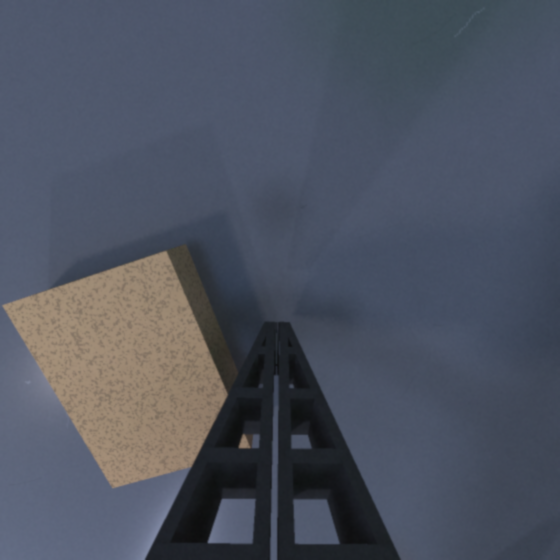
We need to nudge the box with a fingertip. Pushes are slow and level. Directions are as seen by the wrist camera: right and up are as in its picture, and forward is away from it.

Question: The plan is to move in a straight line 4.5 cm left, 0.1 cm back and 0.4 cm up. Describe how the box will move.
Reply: It slides, and turns counterclockwise by about 15° (seen from above).

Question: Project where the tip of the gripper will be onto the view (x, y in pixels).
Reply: (173, 324)

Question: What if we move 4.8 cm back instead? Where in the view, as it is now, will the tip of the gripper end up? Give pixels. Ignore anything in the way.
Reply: (274, 368)

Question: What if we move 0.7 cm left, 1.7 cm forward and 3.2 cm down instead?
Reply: (263, 391)

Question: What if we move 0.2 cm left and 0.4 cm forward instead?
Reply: (272, 331)
